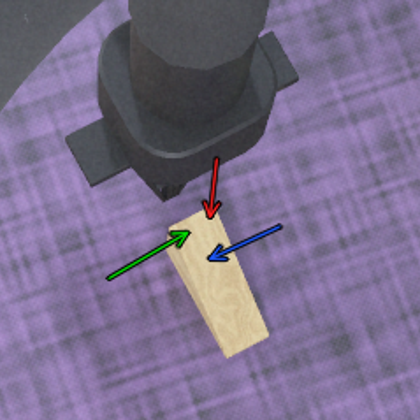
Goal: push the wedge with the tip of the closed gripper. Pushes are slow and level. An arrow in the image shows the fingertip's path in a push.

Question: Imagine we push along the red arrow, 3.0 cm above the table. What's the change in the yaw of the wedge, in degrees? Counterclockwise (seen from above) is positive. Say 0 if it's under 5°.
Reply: 0
